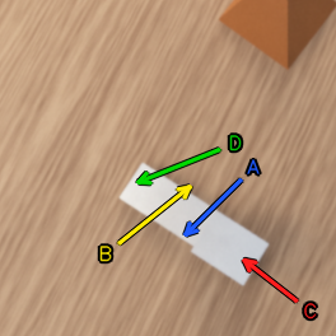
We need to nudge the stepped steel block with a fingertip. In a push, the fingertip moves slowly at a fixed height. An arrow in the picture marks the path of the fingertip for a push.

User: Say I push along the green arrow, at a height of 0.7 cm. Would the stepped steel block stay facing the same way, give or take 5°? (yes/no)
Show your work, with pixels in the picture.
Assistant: The push goes from (218, 149) to (138, 181).
In the picture, it goes mostly left.
The center of mass is at (211, 232).
The push's line passes above the center of mass.
Pushing left, above the center of mass, turns it counterclockwise.
Answer: no
